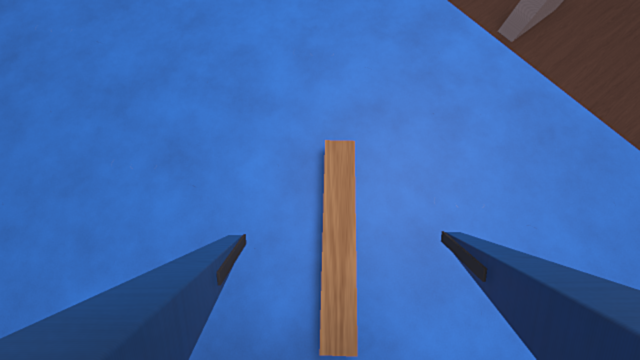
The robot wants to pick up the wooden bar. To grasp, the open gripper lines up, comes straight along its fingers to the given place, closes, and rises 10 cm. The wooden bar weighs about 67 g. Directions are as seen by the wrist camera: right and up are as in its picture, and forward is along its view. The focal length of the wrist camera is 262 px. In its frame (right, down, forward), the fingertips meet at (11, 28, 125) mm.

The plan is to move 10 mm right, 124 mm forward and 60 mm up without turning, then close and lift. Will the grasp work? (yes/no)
no
